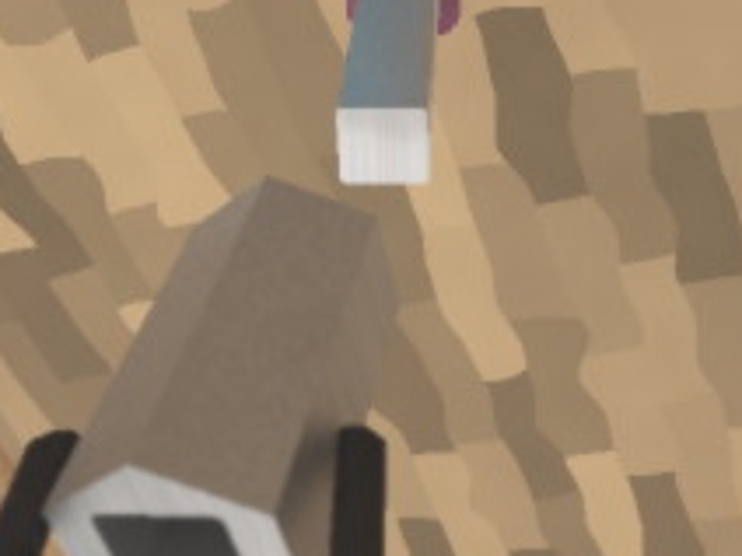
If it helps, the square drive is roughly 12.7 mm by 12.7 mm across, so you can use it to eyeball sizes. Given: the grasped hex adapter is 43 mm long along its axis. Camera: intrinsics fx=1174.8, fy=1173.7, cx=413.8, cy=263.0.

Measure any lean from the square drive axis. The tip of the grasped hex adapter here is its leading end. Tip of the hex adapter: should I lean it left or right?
Left.

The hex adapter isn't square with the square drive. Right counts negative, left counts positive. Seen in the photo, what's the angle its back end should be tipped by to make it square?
-8°

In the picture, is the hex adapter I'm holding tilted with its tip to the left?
No

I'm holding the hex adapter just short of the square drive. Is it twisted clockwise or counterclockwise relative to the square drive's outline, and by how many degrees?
Counterclockwise, 11 degrees.

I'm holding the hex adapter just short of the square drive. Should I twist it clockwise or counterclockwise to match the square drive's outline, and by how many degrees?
Clockwise, 11 degrees.

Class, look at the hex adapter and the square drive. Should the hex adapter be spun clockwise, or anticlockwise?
clockwise

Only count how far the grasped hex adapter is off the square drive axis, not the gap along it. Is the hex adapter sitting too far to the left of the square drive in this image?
Yes

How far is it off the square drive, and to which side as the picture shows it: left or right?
8.4 mm to the left

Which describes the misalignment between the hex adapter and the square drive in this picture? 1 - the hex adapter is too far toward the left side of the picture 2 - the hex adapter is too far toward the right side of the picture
1

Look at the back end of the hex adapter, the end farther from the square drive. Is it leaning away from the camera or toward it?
Away

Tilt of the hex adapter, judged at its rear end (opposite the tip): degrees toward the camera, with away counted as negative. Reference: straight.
-2°

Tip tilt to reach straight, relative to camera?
2° away from the camera.

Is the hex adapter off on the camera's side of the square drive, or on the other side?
the camera's side

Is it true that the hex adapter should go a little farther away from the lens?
Yes
